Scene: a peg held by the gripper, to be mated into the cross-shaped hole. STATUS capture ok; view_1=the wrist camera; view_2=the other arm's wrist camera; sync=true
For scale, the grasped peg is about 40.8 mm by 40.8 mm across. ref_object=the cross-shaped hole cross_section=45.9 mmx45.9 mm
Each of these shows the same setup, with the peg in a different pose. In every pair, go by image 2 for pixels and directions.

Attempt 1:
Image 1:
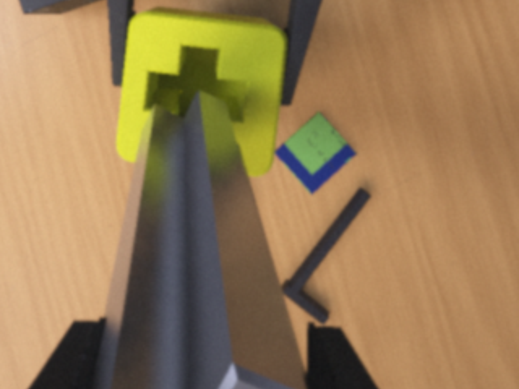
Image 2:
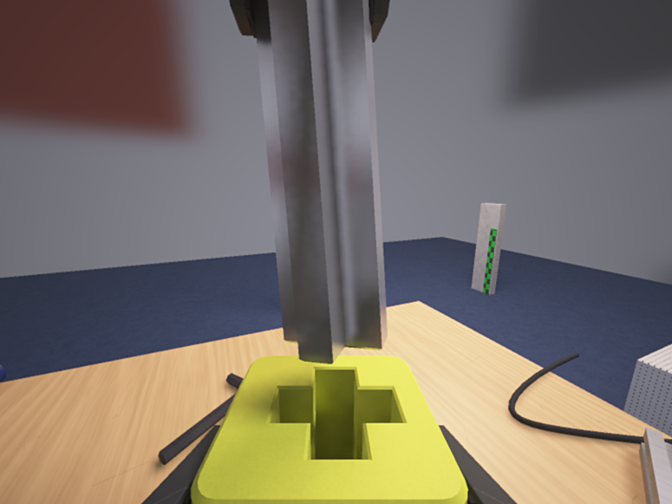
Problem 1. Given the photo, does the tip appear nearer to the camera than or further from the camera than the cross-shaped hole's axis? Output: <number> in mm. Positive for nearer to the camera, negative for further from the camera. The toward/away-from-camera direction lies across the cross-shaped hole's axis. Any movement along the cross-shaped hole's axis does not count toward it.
-14
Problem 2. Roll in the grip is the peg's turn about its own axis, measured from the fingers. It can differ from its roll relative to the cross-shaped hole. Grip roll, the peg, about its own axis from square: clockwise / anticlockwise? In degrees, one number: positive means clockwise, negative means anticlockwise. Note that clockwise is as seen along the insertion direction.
26
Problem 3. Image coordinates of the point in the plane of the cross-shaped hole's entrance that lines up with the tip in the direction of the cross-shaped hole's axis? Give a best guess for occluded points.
(335, 379)

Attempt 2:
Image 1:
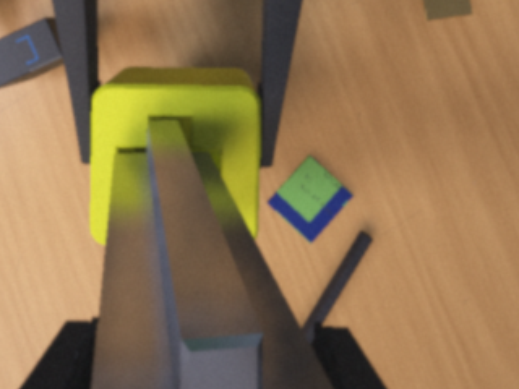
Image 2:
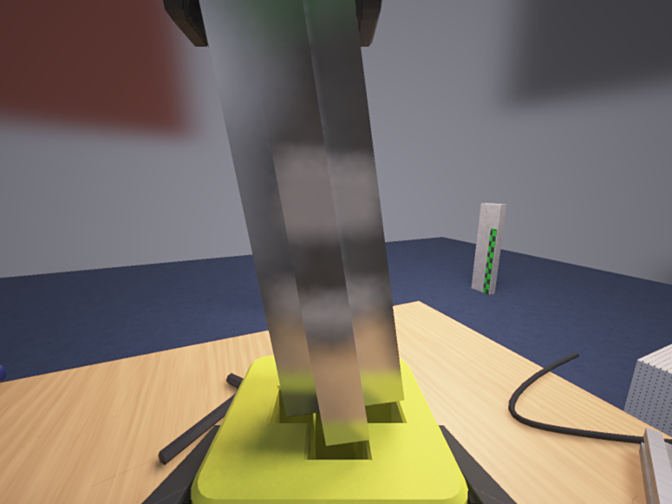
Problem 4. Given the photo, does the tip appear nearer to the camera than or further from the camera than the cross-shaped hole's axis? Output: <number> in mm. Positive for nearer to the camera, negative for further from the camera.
2
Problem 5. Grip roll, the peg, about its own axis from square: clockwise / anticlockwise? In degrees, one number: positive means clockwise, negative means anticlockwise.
0
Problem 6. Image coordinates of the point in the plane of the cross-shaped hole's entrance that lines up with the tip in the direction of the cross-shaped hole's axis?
(344, 406)

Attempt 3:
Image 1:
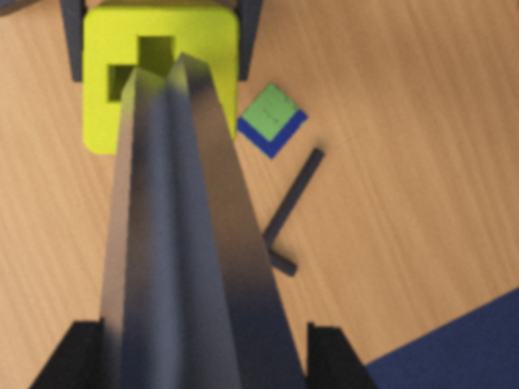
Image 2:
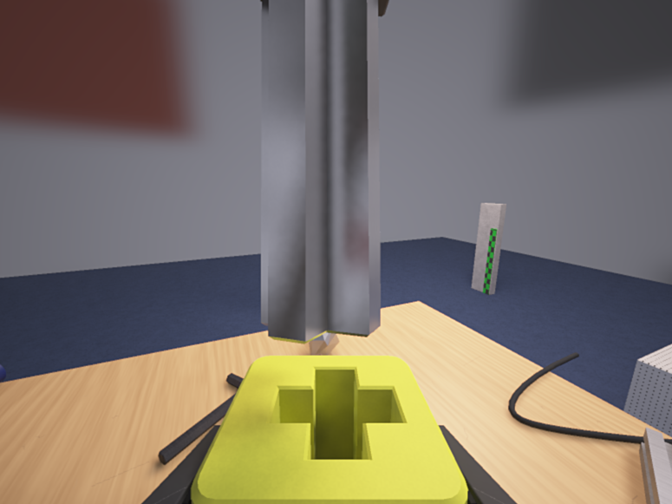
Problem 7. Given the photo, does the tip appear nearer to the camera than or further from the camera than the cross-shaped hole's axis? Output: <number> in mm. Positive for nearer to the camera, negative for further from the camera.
1
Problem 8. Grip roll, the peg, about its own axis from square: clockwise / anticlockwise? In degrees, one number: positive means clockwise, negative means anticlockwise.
27
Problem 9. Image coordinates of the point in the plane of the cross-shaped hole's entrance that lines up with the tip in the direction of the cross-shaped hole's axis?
(319, 404)

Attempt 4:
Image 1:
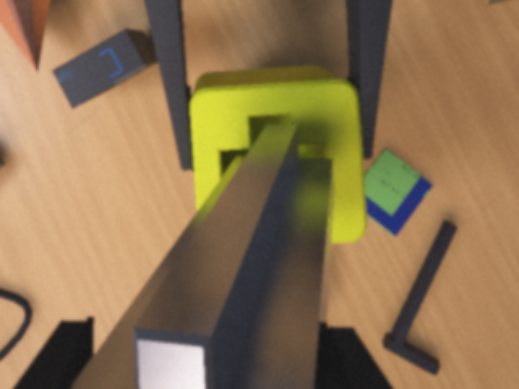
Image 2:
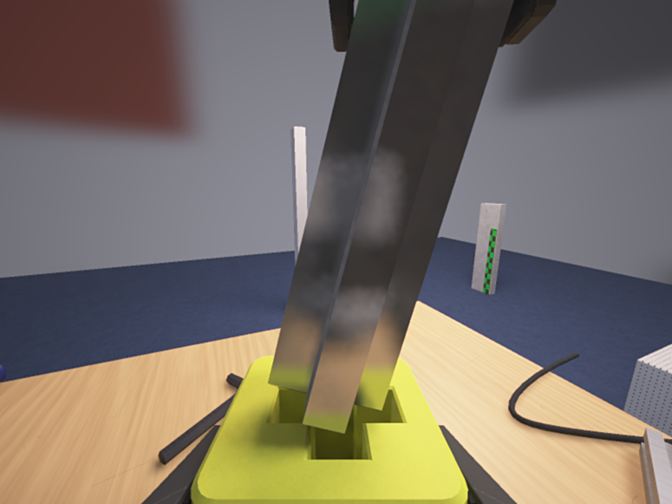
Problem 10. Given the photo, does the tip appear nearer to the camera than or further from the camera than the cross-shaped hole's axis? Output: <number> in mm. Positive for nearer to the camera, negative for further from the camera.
0
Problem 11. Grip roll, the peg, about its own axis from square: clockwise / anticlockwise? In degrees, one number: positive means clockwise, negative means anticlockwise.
-4
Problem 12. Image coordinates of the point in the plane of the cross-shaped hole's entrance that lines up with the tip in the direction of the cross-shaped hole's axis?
(324, 402)

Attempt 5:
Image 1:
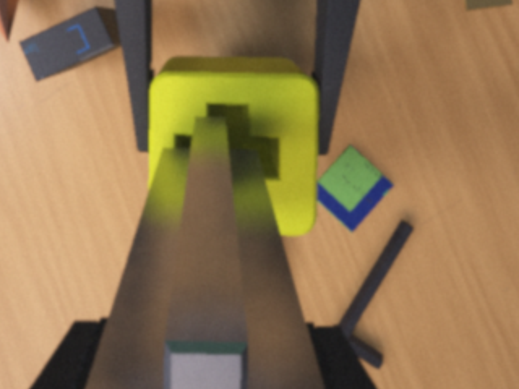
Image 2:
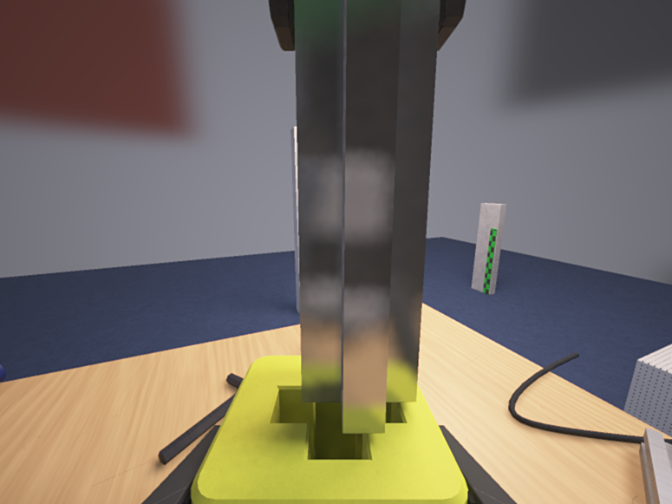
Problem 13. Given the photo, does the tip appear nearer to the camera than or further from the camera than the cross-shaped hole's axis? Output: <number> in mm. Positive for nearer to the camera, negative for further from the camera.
-2
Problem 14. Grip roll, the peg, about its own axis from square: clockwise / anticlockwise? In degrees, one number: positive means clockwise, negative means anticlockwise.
0
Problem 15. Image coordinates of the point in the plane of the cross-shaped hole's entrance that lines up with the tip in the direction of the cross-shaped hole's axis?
(357, 399)
